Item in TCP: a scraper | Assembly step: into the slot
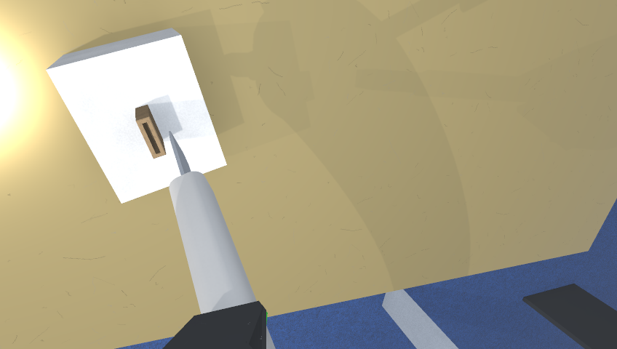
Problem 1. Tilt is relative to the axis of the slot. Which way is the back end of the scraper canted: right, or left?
It's canted right.
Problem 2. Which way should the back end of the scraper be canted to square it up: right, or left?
It should be canted left.
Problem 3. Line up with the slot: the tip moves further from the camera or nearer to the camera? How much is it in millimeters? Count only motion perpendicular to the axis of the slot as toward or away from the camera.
Further, 2 mm
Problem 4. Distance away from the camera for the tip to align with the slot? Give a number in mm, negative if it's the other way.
2
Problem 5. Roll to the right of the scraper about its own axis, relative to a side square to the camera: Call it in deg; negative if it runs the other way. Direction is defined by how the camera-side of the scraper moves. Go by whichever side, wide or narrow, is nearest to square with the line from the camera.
-10.3
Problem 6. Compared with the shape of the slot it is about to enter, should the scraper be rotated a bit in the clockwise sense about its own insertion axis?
Yes
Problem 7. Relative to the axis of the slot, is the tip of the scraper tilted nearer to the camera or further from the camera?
Nearer
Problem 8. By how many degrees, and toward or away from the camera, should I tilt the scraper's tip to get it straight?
12.2 degrees, away from the camera.
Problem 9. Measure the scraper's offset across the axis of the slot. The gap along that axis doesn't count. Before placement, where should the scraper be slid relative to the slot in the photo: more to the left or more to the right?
It should be slid more to the left.
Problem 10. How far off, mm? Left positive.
-10 mm
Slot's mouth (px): [151, 138]
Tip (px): [176, 142]
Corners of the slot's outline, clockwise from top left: [141, 123], [146, 122], [160, 152], [156, 154]
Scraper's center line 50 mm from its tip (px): [201, 218]
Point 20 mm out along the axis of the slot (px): [153, 153]
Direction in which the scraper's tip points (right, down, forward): [-0.43, -0.58, 0.69]
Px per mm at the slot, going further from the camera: 2.1
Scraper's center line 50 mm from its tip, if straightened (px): [192, 194]
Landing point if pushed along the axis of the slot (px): [172, 130]
